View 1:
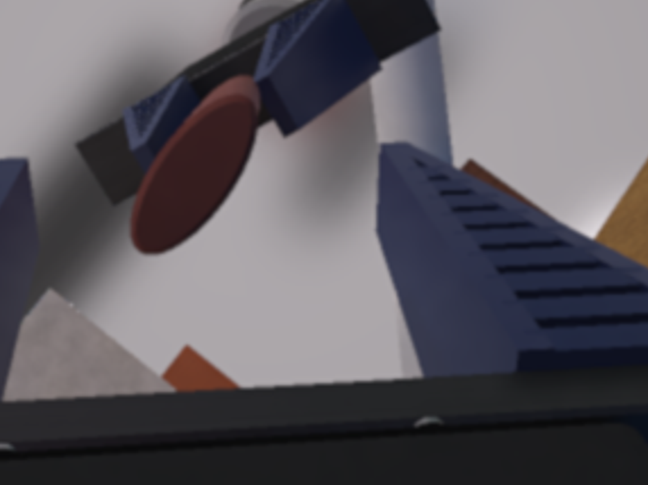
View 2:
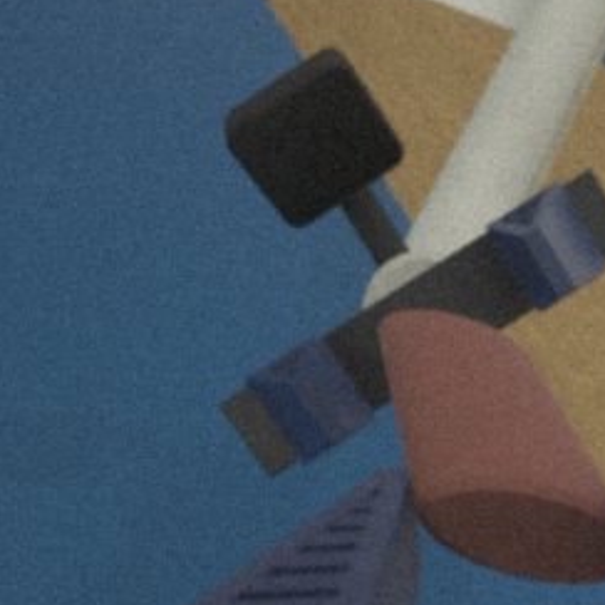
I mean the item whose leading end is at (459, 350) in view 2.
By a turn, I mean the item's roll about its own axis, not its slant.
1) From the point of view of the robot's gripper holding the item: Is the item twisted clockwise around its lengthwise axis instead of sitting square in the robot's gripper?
yes

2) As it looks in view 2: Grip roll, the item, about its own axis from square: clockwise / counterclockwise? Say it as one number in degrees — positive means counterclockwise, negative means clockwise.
-25

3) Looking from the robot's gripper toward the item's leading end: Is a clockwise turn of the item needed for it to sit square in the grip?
no

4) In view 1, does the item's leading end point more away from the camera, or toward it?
toward

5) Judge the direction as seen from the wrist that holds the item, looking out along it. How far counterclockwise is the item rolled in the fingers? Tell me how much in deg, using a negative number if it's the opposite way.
-25
